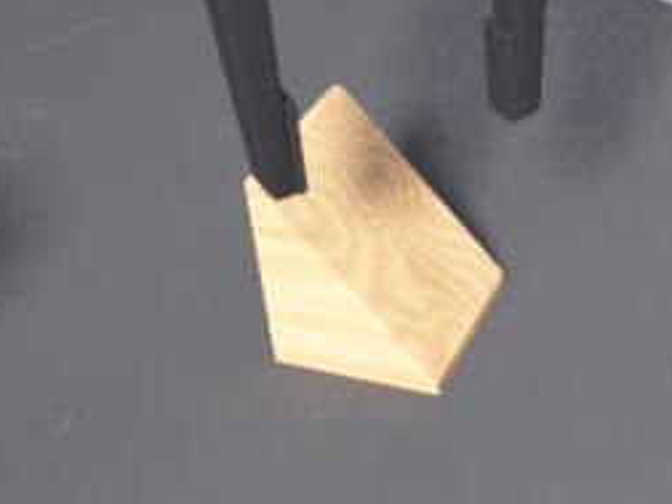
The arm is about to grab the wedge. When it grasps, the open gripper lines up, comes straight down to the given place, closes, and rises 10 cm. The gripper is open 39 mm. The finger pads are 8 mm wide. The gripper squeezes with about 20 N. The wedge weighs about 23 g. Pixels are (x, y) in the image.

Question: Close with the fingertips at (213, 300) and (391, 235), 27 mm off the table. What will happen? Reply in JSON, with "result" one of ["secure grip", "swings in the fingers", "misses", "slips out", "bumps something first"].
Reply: {"result": "slips out"}
